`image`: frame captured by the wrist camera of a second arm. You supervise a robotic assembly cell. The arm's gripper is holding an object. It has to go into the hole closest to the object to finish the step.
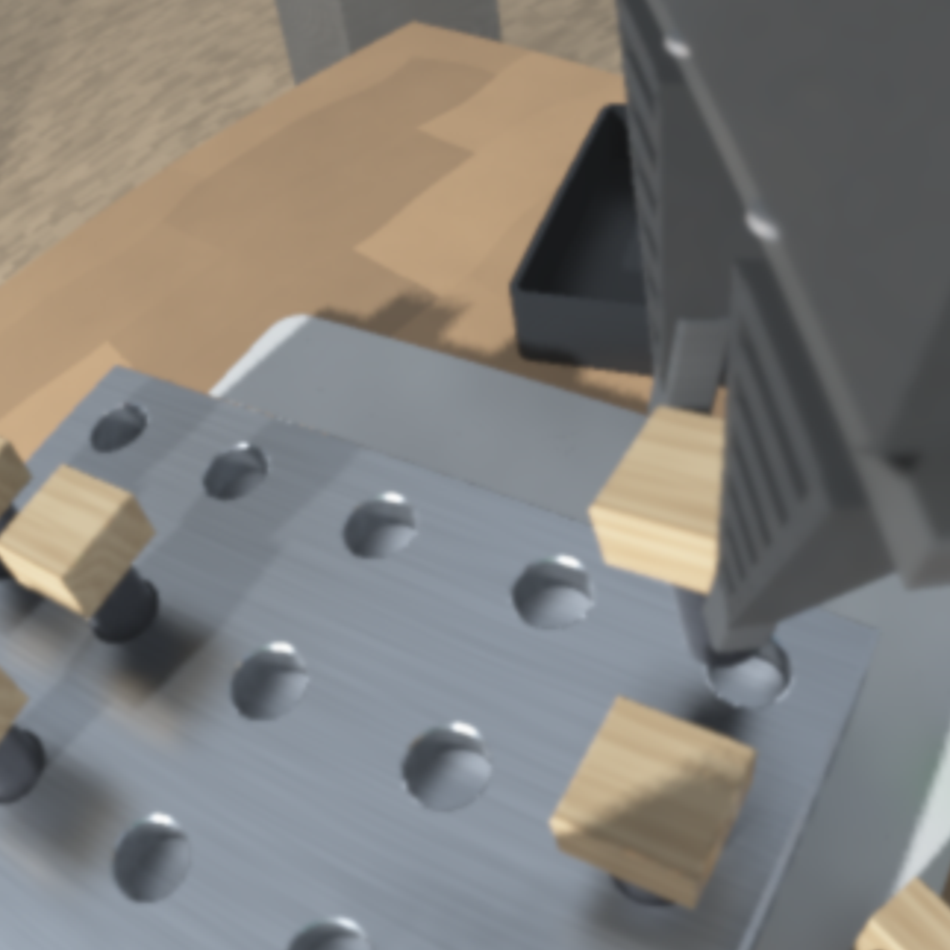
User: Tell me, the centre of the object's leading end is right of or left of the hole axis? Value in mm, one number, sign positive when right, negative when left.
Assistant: -5.2
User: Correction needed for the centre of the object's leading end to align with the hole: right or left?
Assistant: Right
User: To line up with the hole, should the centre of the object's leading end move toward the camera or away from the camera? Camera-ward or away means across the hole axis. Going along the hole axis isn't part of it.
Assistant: Away
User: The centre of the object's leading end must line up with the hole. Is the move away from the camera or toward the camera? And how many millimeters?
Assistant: Away, 2.7 mm
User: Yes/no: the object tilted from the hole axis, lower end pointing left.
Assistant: No
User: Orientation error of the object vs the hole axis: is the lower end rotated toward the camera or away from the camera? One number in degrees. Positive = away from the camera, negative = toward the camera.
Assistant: -1
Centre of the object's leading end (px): (725, 633)
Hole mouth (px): (749, 667)
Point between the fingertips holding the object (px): (704, 518)
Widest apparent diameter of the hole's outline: 86 px
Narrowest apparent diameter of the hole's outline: 74 px
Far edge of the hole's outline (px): (753, 631)
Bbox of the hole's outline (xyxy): [706, 631, 792, 705]
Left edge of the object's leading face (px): (684, 632)
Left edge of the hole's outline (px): (706, 662)
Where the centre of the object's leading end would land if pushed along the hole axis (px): (721, 676)
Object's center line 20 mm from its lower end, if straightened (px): (730, 565)
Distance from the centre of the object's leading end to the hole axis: 5.8 mm
